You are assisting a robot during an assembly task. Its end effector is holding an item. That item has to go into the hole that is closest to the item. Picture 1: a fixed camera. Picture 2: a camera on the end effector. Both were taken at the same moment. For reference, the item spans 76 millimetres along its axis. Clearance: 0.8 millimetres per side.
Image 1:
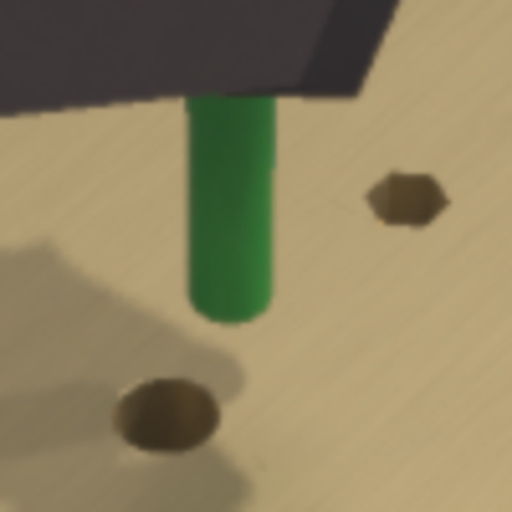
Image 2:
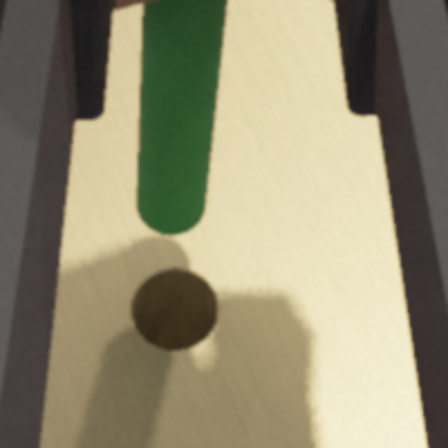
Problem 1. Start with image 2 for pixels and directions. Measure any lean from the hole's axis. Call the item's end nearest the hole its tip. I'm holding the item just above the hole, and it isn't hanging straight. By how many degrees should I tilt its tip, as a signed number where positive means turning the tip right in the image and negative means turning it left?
4°
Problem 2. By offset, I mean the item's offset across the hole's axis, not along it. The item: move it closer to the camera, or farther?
Closer
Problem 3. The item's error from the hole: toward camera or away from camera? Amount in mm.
Away from camera, 5.8 mm.
